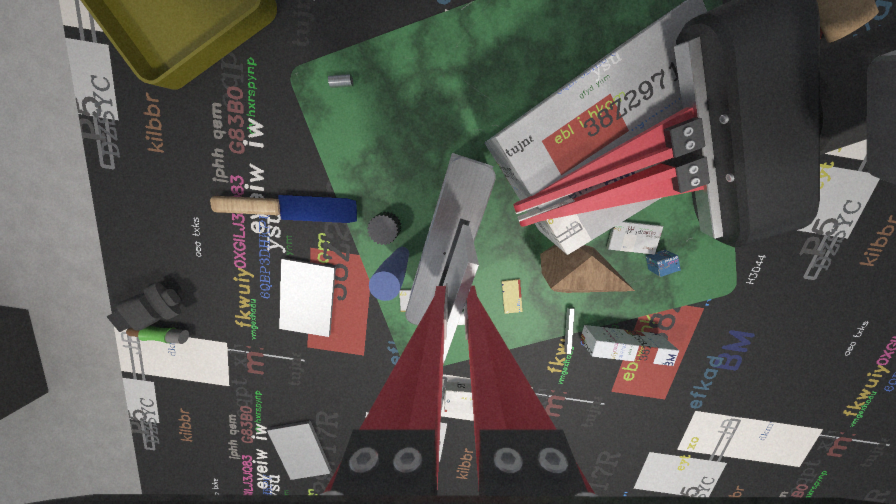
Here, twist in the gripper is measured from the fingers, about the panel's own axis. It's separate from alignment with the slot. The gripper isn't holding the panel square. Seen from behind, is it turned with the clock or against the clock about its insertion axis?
It's turned with the clock.
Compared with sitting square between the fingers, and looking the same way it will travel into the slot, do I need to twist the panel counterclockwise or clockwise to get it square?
counterclockwise
